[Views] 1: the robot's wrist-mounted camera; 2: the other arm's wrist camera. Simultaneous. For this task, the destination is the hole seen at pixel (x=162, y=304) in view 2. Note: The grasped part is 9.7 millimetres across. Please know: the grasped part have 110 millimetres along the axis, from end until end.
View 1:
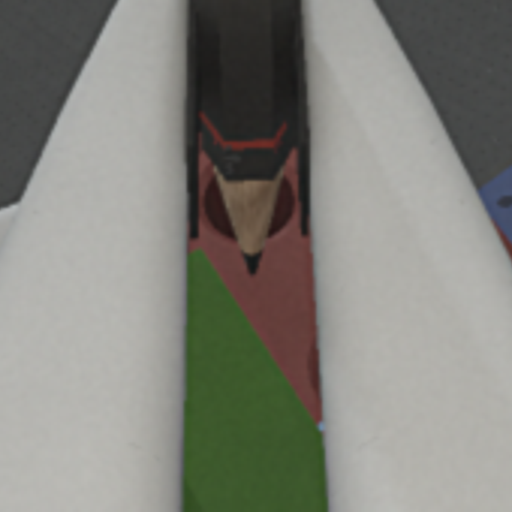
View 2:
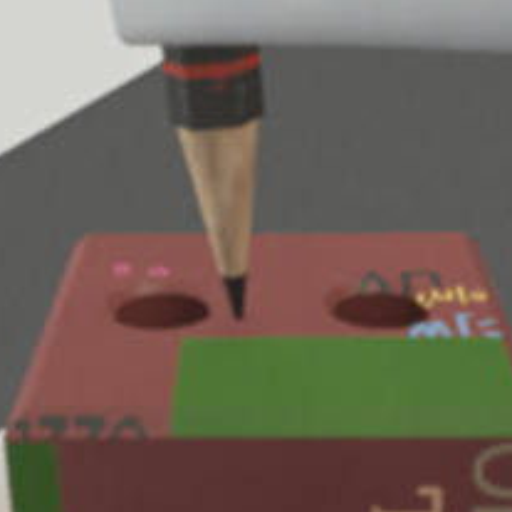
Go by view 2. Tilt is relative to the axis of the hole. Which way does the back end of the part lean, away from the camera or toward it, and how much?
Away from the camera, 3 degrees.
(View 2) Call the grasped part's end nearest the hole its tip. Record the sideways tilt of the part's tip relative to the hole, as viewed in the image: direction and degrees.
Right, 5°
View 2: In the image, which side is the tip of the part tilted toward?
Right
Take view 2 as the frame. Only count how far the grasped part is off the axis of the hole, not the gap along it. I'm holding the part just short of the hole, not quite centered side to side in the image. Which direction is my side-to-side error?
Rightward.
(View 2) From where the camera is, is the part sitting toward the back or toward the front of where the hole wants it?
front
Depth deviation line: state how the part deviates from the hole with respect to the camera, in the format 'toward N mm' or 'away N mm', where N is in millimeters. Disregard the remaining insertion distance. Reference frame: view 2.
toward 5 mm
